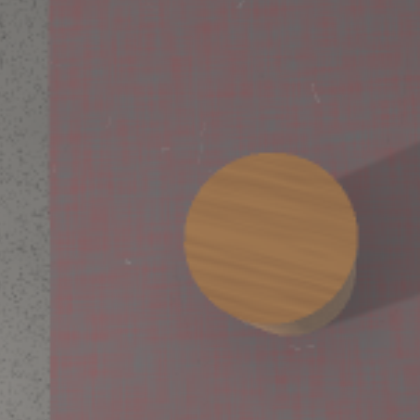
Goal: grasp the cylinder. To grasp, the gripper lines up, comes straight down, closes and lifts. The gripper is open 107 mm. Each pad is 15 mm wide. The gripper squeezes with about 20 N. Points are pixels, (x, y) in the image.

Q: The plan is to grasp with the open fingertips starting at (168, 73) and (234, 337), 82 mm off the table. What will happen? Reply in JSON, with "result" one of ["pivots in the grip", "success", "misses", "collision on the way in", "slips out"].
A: {"result": "slips out"}
